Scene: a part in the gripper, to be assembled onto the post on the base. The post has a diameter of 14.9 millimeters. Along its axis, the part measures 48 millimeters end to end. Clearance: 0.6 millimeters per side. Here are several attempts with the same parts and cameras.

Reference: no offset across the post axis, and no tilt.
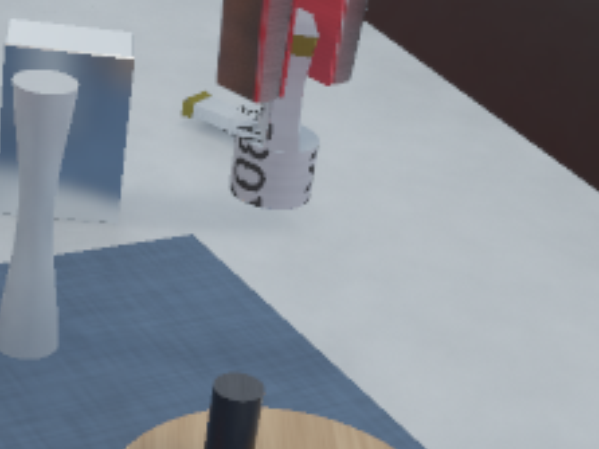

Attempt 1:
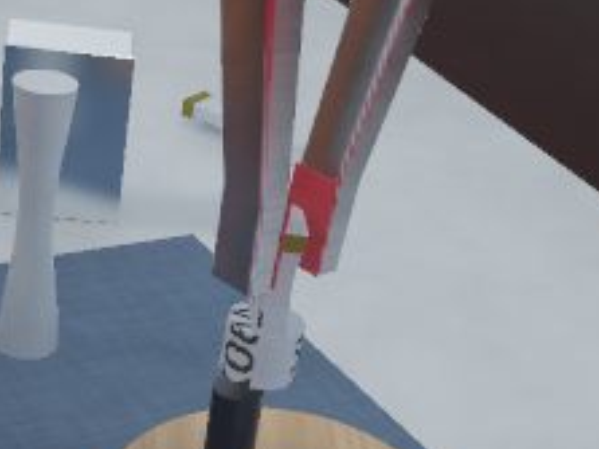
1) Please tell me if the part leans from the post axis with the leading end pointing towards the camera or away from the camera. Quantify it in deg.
towards, 2.6°
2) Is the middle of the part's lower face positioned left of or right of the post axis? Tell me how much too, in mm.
right, 4.3 mm
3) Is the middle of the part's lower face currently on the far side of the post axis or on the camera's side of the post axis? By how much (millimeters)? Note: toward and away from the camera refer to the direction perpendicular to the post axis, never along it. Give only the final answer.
camera's side, 0.2 mm
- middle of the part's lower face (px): (256, 370)
